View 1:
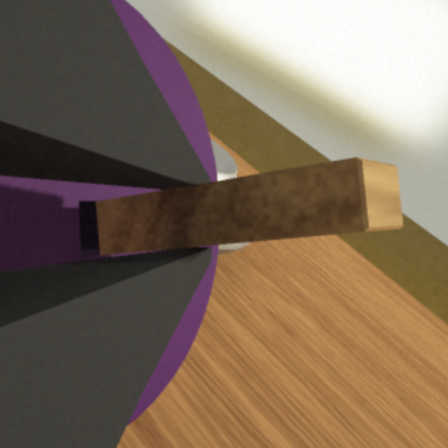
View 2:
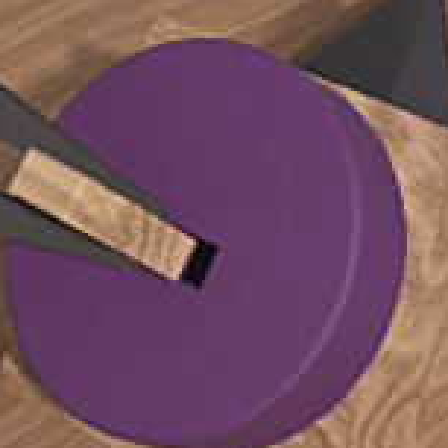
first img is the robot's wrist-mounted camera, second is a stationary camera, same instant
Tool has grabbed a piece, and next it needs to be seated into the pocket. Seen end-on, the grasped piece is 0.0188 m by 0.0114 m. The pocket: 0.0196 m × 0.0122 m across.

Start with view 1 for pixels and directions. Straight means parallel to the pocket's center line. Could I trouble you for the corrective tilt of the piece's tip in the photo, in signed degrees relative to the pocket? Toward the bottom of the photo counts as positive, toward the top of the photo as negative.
-5°
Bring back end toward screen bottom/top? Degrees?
Toward screen bottom, 5°
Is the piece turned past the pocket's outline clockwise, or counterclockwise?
clockwise
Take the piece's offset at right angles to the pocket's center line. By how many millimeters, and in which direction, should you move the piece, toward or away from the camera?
2.3 mm away from the camera
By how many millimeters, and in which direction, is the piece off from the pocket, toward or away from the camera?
2.3 mm toward the camera
